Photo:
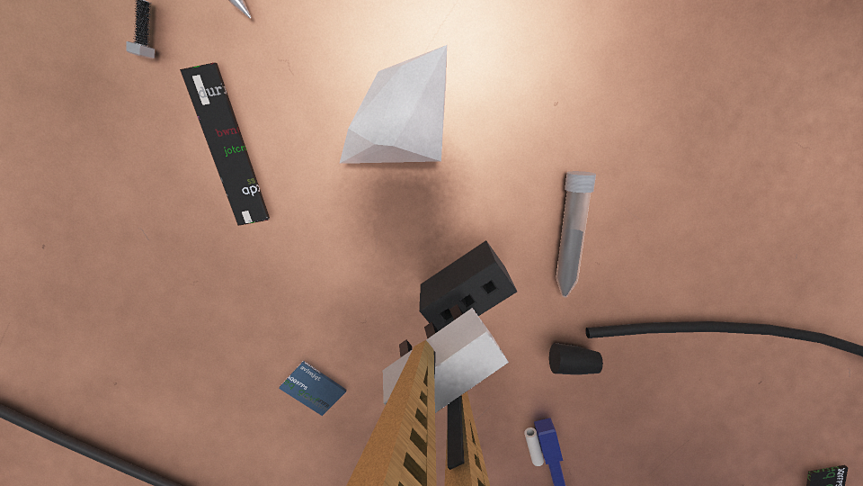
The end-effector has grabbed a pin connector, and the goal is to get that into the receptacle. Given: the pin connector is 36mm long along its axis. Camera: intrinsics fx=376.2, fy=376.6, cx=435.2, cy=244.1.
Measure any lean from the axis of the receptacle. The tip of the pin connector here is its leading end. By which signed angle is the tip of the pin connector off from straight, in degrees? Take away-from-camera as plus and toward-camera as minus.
+4.4°
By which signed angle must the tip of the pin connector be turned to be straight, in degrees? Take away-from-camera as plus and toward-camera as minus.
-4.4°
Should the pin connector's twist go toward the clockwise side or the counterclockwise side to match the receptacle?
counterclockwise
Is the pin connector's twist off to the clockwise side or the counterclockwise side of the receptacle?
clockwise
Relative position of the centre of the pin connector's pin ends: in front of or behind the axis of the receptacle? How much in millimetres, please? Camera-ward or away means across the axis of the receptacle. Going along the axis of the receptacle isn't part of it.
5.9 mm in front
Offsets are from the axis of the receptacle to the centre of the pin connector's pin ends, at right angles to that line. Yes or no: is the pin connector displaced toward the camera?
Yes
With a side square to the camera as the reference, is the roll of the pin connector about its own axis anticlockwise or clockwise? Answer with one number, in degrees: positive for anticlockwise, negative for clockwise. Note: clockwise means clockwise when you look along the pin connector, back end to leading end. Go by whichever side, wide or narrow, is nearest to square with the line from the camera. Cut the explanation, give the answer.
18.9
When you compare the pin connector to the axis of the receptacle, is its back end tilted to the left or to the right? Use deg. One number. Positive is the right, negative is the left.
8.2
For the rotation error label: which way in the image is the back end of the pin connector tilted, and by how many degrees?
Right, 8.2°
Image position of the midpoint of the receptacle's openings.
[468, 301]
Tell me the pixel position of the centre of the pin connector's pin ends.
[430, 327]
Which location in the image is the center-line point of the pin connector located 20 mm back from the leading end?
[438, 354]
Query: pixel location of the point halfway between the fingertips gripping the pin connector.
[441, 369]
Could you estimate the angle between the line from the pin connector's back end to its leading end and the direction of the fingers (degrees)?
12.2
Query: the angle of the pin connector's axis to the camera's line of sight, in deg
27.5
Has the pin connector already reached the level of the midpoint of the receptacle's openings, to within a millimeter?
no
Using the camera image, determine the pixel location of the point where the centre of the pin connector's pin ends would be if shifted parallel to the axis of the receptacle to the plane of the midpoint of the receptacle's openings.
[430, 294]
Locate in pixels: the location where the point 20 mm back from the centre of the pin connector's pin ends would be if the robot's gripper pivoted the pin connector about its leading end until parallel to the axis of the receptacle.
[430, 359]
